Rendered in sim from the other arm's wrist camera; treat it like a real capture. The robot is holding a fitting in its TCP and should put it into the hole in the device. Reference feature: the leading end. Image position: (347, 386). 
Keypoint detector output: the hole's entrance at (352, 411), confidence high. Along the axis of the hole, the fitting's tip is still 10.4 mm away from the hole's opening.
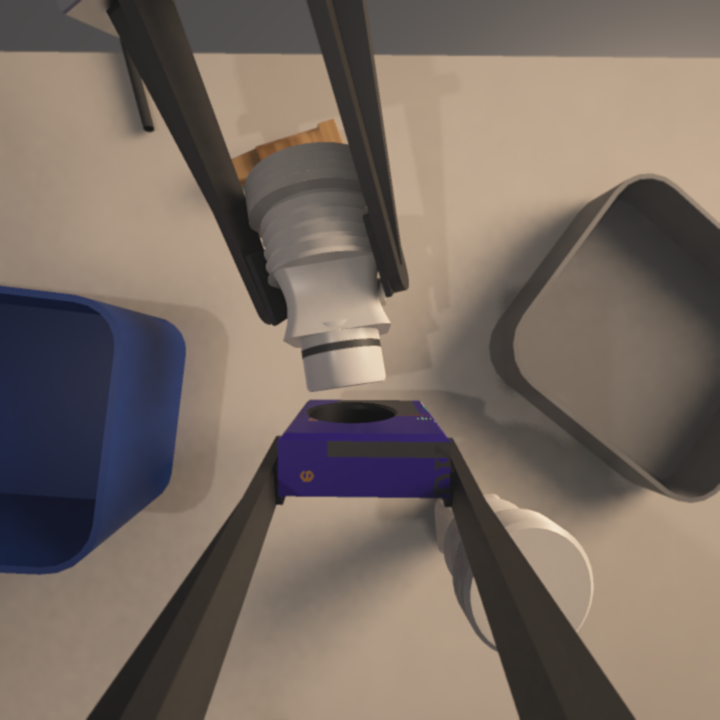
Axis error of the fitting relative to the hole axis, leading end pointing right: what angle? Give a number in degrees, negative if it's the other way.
9
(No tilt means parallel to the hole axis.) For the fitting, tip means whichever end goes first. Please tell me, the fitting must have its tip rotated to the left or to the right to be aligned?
To the left.
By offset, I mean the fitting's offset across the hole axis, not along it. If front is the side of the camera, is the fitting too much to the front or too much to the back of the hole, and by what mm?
Too much to the front, 7 mm.
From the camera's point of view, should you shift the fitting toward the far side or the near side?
The far side
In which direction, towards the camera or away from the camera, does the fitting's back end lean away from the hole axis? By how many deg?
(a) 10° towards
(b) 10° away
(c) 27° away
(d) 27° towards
b
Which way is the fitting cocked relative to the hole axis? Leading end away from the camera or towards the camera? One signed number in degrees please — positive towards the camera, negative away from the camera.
10
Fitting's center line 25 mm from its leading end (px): (335, 314)
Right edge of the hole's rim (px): (394, 411)
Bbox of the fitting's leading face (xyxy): [309, 380, 384, 392]
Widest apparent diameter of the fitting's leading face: 76 px
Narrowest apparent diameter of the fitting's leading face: 1 px
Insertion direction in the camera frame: [-0.01, 1.00, 0.10]
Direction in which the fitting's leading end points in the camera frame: [0.16, 0.98, -0.08]
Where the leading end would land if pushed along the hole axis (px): (346, 416)
